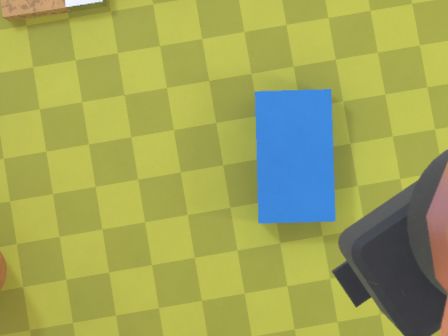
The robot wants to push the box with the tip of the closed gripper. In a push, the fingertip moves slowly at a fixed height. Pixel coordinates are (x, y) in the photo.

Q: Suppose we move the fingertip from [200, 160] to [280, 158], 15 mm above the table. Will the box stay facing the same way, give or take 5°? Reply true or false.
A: true
